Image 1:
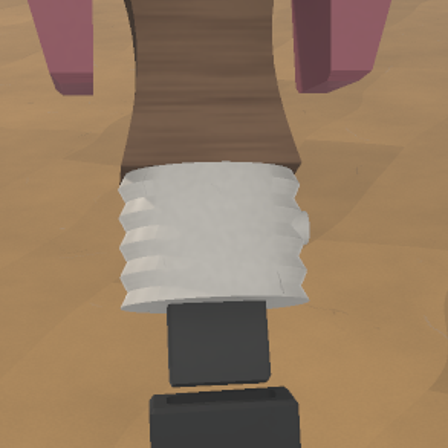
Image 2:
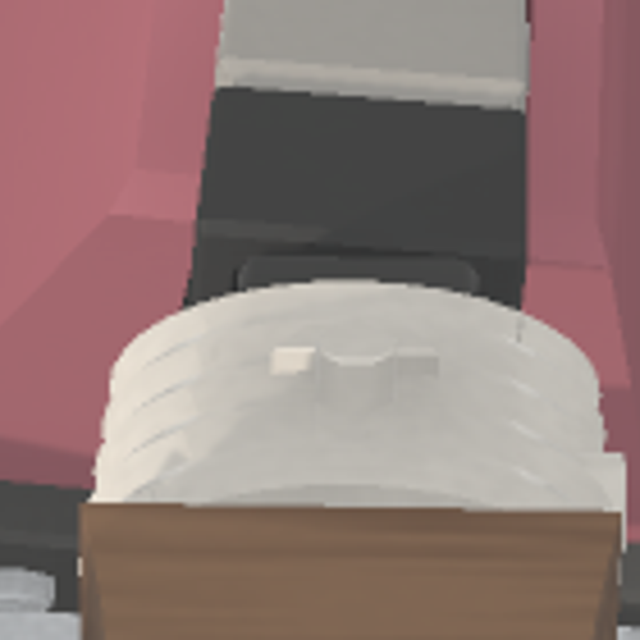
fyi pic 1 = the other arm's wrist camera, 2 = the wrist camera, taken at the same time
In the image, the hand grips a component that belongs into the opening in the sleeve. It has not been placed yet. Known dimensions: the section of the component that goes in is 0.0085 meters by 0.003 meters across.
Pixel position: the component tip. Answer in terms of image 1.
x=220, y=383

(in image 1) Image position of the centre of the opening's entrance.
x=221, y=396

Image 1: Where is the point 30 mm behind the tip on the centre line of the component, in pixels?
x=202, y=56

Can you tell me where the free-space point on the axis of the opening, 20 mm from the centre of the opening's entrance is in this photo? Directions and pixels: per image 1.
x=210, y=155

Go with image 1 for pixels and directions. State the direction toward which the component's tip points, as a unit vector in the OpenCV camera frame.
[0.06, 0.93, -0.36]

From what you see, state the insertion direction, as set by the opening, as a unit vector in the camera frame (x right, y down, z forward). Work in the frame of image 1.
[0.05, 0.99, -0.09]

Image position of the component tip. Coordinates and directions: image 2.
x=357, y=295

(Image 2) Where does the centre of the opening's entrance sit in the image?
x=355, y=308

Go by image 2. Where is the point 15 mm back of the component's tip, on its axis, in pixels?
x=351, y=531

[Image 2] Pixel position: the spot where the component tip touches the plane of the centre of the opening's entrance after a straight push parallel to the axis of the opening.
x=358, y=278

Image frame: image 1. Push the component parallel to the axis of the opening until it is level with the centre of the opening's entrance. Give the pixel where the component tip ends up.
x=220, y=393

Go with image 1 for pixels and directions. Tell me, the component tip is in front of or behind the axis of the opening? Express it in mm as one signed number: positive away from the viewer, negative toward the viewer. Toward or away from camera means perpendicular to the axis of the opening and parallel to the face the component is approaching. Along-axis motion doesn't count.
1.4

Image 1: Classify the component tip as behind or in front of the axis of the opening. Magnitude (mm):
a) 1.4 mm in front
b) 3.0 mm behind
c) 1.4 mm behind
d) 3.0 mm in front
c

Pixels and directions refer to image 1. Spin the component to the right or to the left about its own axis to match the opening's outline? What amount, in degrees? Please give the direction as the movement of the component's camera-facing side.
Left, 3°

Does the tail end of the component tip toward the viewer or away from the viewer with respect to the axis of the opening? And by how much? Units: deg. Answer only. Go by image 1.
Away, 16°

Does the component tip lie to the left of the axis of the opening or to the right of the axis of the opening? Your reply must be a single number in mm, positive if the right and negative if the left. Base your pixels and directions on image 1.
-0.1

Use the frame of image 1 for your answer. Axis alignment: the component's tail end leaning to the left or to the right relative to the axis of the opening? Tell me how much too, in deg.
0°

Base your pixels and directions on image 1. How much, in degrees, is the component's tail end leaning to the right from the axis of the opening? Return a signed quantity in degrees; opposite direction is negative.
0
